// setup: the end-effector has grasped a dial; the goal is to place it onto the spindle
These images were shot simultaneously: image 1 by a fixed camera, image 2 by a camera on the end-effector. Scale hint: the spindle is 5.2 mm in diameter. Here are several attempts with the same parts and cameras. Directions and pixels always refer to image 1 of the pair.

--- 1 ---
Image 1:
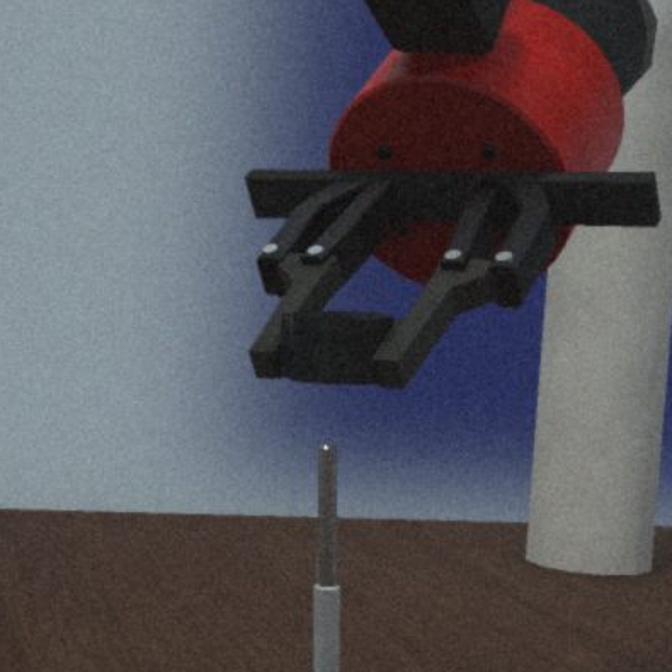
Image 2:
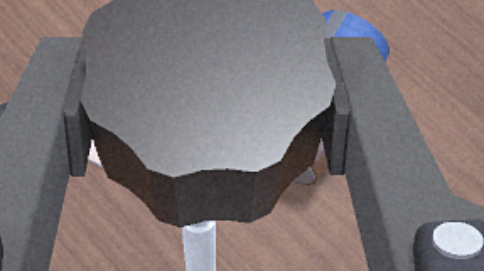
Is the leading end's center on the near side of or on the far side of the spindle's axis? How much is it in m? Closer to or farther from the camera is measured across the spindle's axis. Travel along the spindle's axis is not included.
0.0091 m to the far side
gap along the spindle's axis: 0.0173 m

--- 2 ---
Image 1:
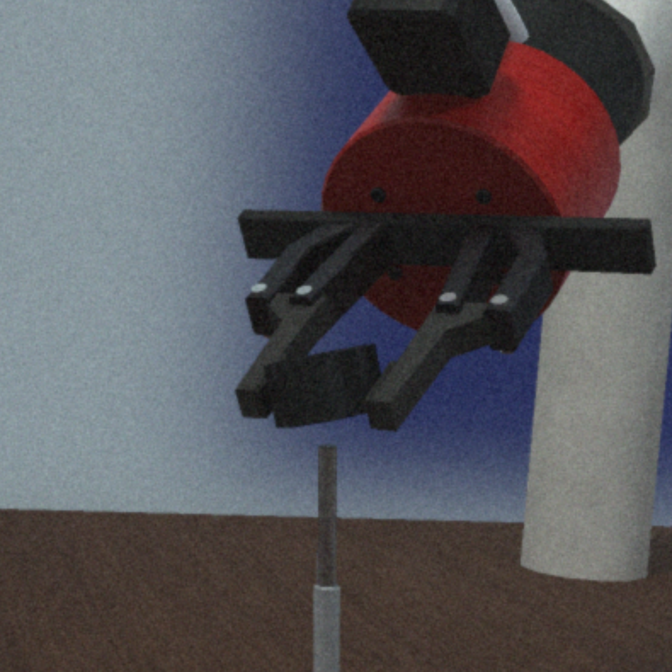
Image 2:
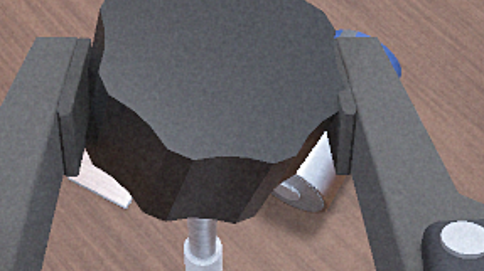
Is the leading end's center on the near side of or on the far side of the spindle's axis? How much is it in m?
0.0002 m to the far side
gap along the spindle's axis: 0.0078 m

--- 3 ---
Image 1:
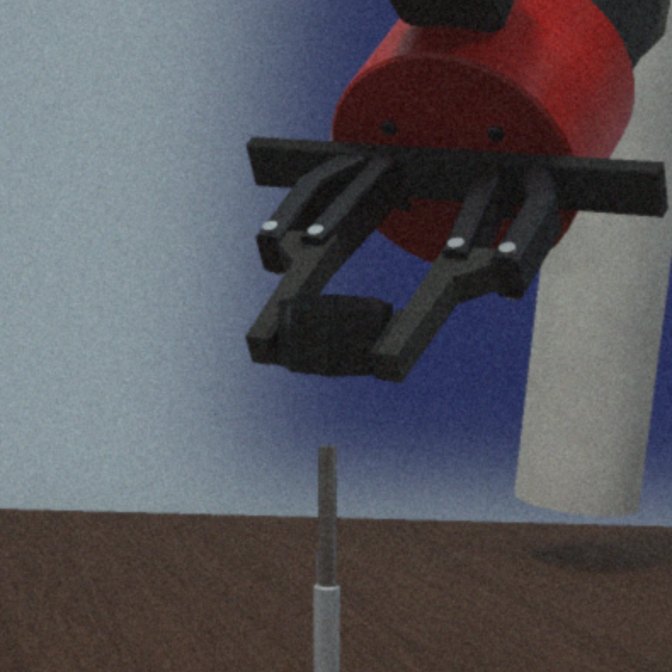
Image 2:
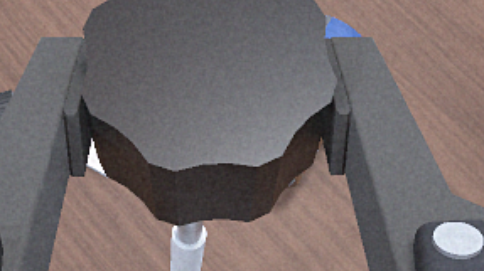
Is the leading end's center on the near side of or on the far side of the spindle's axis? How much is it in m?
0.0038 m to the far side
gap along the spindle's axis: 0.0214 m
